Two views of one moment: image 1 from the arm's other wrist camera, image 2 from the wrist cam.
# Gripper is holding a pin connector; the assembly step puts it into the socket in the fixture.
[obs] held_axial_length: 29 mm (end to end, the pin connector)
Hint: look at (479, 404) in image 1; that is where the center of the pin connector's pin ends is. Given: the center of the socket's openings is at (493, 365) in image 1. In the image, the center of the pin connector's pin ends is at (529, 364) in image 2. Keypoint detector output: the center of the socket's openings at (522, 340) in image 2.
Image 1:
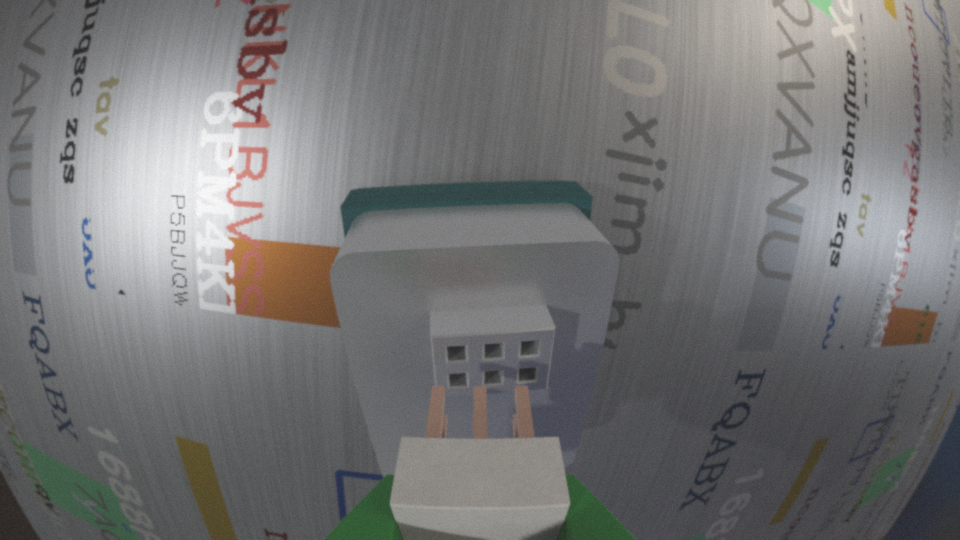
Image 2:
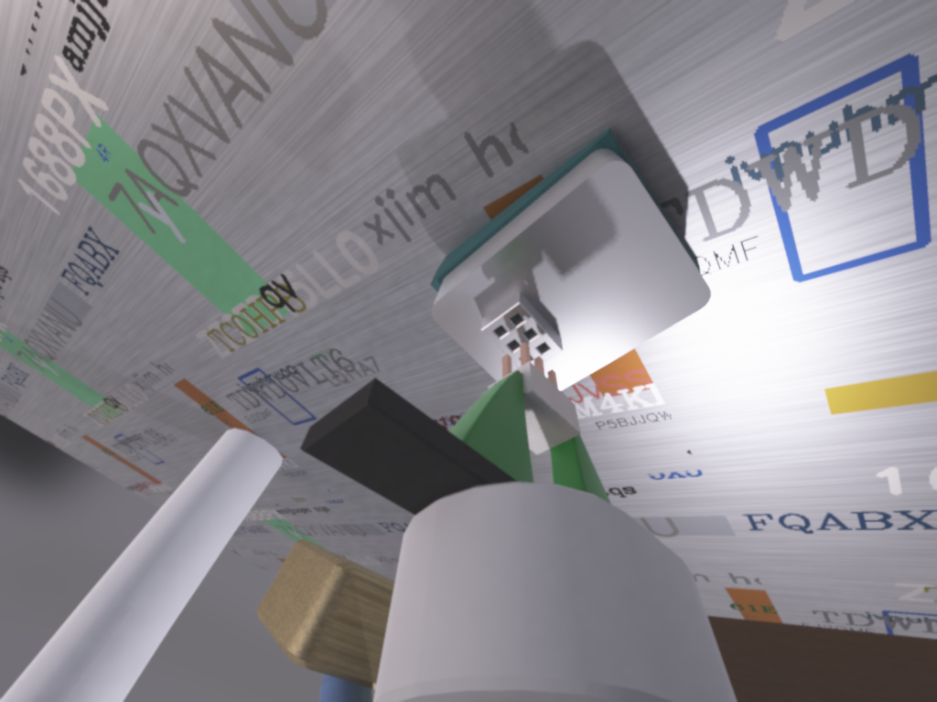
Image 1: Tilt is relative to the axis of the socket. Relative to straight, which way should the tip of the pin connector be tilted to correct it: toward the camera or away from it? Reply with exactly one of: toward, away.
toward
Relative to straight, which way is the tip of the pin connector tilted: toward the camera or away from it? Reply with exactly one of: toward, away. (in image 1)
away
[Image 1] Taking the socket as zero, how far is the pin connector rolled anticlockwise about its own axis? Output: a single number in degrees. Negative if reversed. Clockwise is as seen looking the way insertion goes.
0
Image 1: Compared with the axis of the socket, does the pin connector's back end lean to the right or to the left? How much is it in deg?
Left, 6°
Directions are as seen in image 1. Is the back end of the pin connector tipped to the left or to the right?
left
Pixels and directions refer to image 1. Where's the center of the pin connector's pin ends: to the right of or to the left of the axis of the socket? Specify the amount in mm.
Left, 4.2 mm
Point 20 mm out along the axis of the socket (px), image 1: (507, 436)
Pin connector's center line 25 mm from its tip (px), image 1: (479, 514)
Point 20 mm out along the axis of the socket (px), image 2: (522, 371)
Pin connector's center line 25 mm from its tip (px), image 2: (534, 416)
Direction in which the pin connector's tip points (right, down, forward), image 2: [0.05, -0.64, 0.77]
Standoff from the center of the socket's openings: 11.4 mm
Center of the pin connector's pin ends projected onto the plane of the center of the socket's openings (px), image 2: (529, 347)
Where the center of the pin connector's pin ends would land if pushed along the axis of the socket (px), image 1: (474, 367)
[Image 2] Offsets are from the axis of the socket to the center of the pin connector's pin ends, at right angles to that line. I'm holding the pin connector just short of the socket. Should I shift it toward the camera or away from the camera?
I should shift it toward the camera.
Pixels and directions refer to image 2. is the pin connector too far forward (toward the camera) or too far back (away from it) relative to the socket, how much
too far back, 3.3 mm
